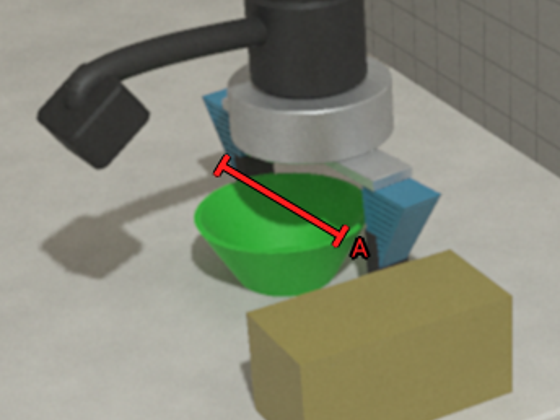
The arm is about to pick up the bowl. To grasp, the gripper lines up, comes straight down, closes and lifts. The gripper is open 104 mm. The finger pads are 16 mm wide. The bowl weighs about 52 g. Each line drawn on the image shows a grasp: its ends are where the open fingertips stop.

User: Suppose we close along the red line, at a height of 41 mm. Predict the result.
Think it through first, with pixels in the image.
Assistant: Open fingertips: (221, 165) and (340, 236)
Way in: clear.
Between the pads: nothing. They close 5 mm short of it.
Answer: The fingers miss it, and close on air.
